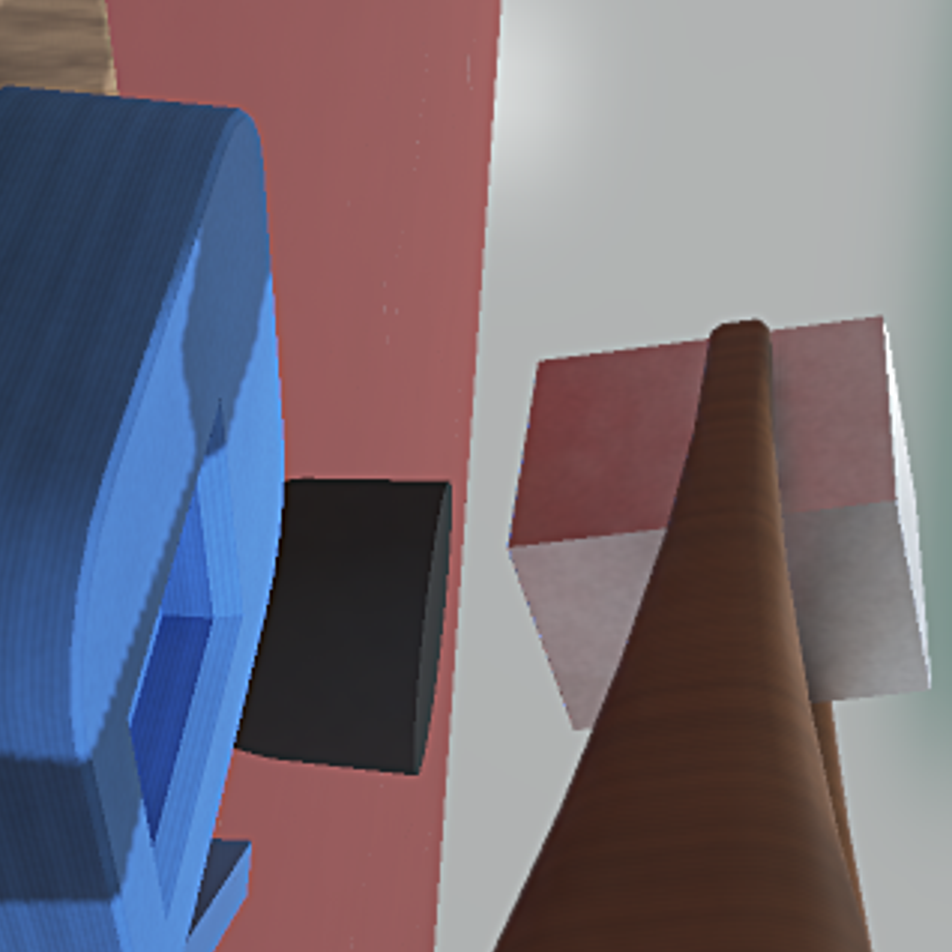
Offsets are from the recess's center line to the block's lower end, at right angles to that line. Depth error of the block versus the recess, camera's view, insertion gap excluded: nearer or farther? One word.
nearer
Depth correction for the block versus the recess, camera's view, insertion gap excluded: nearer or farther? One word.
farther
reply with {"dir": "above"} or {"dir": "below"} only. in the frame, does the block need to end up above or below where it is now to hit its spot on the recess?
{"dir": "below"}
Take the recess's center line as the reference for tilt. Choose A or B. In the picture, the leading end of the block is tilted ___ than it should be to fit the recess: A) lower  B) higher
A
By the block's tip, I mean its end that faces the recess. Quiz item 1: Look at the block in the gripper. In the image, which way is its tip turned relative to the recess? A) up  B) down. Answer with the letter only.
B
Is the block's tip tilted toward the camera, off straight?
No.
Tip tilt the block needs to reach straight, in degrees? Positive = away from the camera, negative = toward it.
-14°
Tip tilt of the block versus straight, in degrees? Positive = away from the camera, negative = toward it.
+14°
